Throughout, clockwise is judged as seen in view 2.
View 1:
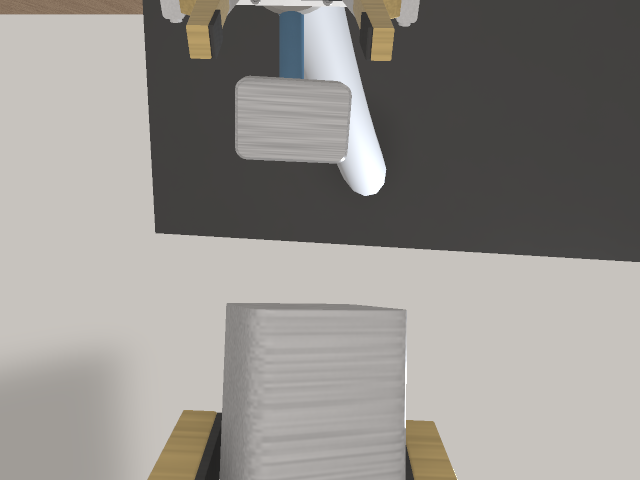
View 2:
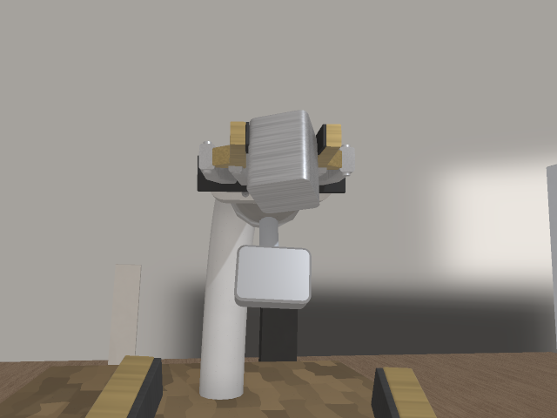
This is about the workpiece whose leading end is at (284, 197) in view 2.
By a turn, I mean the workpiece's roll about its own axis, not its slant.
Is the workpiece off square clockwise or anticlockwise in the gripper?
Anticlockwise

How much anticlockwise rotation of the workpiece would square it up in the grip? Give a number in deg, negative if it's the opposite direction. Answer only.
-19
